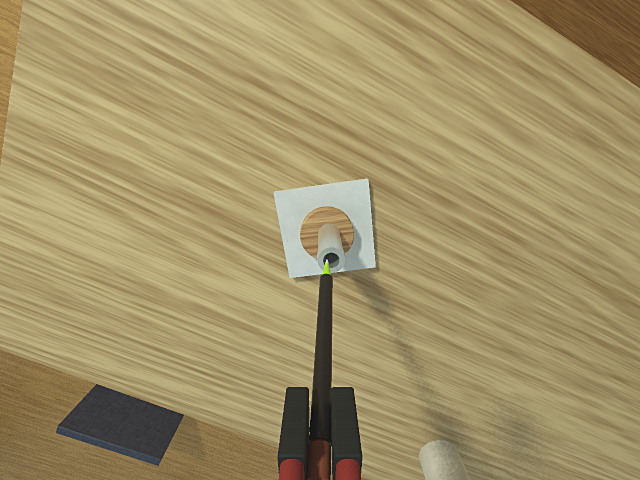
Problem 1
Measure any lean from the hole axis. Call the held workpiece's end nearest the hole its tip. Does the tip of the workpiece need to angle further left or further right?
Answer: Further left

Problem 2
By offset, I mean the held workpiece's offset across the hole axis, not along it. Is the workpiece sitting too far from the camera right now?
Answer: No

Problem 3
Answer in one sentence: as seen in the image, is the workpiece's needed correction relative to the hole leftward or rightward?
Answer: Its needed correction is rightward.

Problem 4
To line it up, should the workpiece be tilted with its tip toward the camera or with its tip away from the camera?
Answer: Tilt it 15° with its tip away from the camera.

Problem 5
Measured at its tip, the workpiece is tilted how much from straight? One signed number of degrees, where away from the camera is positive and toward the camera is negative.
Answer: -15°

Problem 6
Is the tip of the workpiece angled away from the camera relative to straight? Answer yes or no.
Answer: no
